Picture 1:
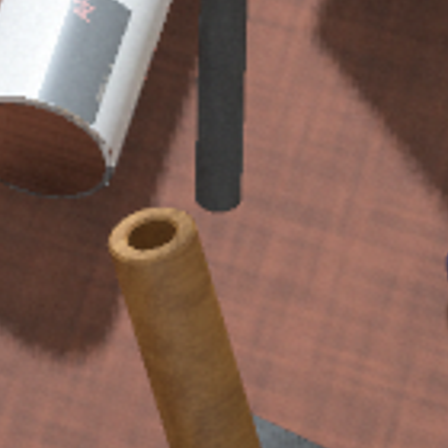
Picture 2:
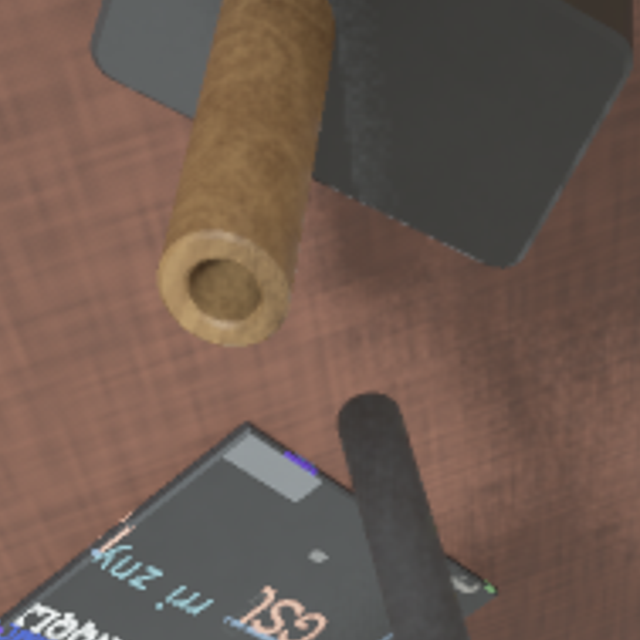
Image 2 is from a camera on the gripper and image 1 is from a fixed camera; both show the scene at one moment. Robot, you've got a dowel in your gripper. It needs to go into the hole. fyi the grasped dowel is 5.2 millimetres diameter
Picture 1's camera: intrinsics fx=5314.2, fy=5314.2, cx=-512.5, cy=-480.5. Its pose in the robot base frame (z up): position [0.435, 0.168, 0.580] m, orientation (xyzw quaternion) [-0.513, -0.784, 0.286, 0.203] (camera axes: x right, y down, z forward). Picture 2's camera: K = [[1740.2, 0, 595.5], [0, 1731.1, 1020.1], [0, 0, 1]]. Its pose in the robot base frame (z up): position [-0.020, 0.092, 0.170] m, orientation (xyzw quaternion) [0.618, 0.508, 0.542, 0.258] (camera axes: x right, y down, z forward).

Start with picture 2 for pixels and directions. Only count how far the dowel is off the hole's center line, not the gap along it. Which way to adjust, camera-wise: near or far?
Near.
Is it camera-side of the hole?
No.
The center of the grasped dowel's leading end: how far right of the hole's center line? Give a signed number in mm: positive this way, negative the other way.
12
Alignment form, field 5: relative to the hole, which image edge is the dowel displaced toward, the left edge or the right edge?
Right edge
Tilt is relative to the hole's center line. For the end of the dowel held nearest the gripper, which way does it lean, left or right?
right
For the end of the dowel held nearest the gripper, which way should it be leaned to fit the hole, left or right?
left
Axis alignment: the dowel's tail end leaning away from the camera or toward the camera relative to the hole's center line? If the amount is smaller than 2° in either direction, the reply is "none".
toward
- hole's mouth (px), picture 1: [151, 233]
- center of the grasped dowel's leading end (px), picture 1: [218, 199]
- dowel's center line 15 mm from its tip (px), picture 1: [221, 94]
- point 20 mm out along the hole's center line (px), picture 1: [109, 92]
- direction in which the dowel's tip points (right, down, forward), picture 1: [0.05, 0.85, 0.53]
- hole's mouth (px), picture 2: [223, 293]
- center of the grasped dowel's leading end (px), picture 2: [368, 418]
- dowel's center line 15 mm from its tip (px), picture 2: [404, 544]
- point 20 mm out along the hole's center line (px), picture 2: [189, 463]
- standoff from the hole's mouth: 9 mm
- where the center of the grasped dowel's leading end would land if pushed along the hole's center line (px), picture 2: [376, 349]
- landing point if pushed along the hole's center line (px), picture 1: [235, 260]
